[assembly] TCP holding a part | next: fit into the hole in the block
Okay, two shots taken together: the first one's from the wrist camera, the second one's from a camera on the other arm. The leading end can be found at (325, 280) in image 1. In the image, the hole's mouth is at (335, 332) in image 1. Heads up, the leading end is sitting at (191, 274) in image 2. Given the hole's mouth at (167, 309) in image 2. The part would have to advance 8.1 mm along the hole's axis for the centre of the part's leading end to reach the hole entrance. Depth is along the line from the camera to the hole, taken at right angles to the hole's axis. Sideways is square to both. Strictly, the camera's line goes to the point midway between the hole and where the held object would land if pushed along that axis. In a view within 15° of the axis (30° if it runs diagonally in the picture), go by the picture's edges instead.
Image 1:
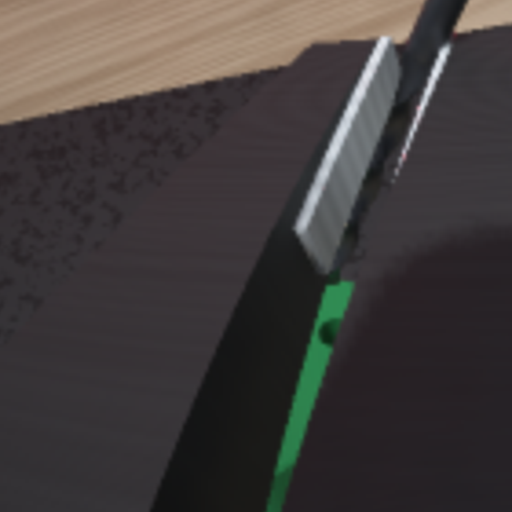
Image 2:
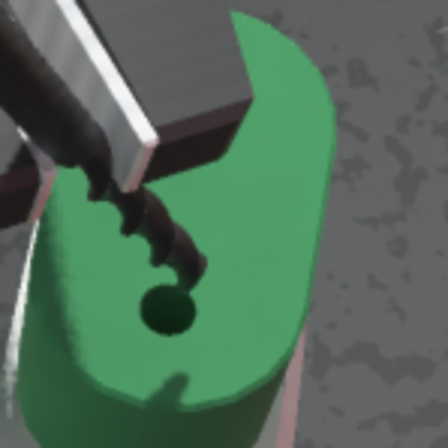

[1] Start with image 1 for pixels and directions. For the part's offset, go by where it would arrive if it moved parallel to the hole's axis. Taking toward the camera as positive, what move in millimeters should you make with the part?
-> 1.2 mm
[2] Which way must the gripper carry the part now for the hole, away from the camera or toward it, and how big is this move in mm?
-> Toward the camera, 1.2 mm.
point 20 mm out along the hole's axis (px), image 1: (305, 213)
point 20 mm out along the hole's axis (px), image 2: (204, 178)
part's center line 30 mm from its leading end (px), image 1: (406, 86)
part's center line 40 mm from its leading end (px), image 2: (44, 107)
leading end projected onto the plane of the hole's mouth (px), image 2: (177, 323)
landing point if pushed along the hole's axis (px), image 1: (336, 324)
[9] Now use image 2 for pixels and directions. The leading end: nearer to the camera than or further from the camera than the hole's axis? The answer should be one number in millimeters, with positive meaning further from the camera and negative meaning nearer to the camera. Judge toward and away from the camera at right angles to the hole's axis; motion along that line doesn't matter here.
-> -0.9
